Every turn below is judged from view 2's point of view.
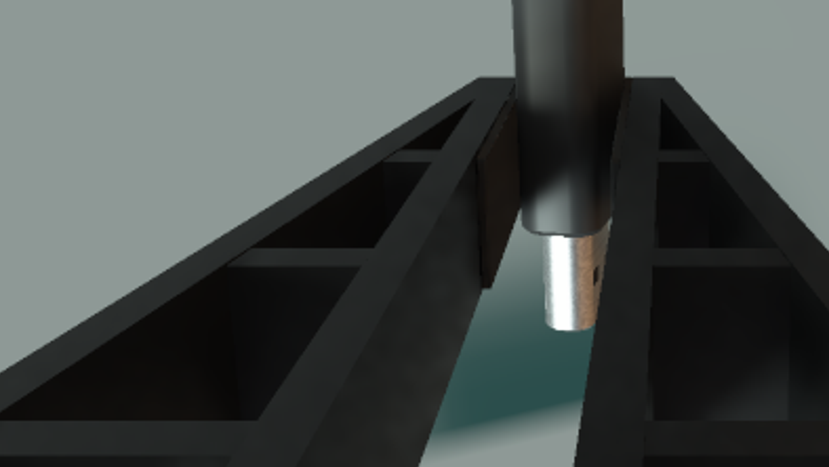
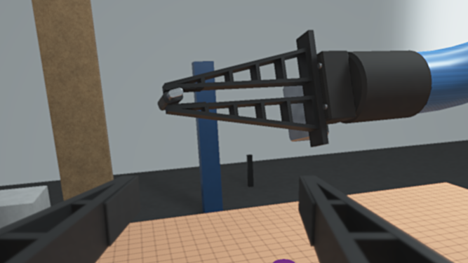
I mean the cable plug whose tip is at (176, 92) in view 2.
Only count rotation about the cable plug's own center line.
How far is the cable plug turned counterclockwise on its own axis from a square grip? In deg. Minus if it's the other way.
13
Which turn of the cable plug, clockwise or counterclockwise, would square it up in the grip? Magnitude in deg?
clockwise, 13°
